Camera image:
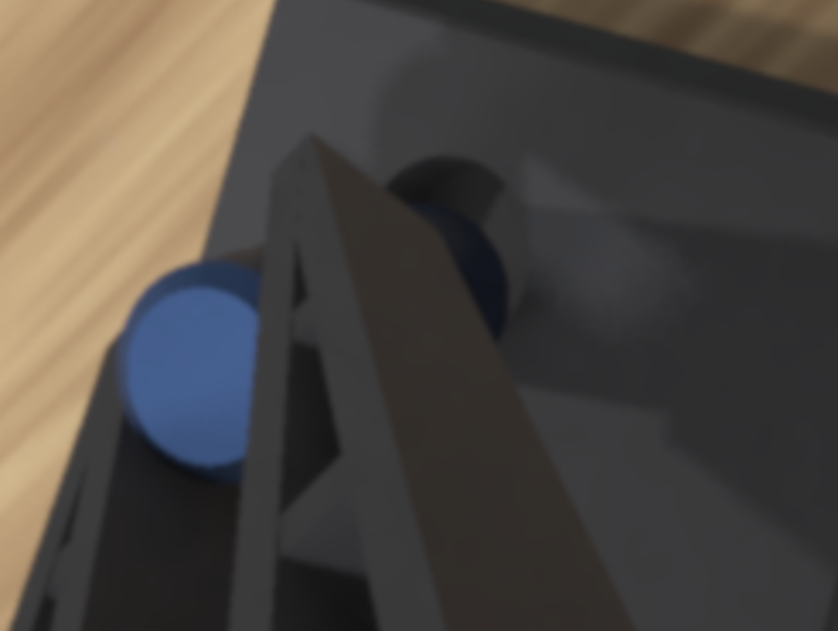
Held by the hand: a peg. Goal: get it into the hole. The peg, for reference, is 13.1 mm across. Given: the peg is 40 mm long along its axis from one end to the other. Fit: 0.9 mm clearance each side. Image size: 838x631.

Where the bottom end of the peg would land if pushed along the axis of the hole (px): (457, 291)
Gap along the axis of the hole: 4.1 mm
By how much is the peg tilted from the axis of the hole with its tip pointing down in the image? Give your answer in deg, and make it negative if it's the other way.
-8
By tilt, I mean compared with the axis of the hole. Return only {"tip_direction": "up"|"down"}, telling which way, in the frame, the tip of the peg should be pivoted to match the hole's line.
{"tip_direction": "down"}
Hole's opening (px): (443, 251)
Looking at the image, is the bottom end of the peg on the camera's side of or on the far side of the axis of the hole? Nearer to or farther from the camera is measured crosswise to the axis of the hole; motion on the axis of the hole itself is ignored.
Camera's side
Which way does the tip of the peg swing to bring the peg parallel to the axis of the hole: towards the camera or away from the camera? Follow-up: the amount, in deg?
Towards, 9°
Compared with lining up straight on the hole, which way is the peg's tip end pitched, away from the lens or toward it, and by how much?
Away from the lens, 9°
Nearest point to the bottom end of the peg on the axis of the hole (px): (418, 249)
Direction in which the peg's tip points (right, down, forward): [0.39, 0.06, 0.92]
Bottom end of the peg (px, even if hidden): (432, 289)
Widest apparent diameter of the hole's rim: 194 px
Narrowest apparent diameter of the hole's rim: 169 px
